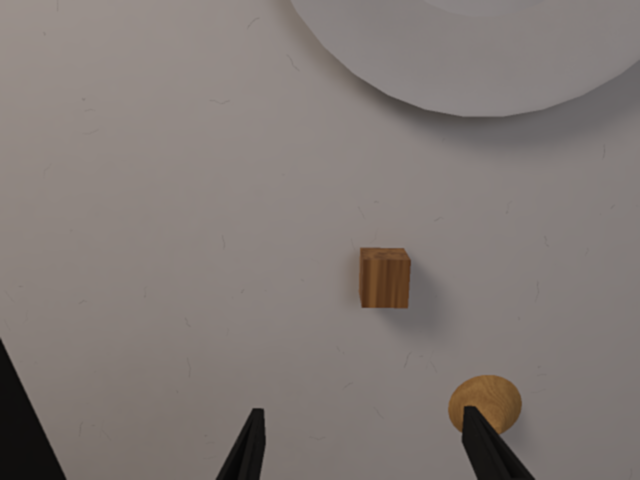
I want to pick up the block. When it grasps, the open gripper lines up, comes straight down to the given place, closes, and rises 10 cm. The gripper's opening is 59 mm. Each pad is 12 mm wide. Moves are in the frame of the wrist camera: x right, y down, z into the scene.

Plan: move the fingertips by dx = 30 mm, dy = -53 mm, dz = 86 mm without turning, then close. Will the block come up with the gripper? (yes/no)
no
